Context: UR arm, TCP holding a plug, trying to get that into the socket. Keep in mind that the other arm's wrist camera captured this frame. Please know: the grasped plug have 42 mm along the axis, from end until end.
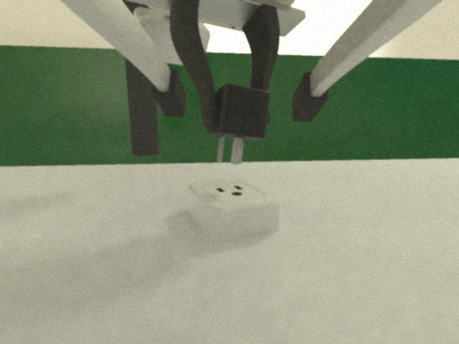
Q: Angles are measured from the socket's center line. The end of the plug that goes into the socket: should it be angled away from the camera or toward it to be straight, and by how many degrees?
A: Away from the camera, 10°
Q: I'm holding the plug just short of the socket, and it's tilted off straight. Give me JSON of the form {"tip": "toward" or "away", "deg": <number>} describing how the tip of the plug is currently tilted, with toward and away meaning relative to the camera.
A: {"tip": "toward", "deg": 10}
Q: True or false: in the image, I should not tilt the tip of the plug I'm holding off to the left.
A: True
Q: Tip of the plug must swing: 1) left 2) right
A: 2
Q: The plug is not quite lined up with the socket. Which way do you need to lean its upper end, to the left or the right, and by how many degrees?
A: To the left, 6°
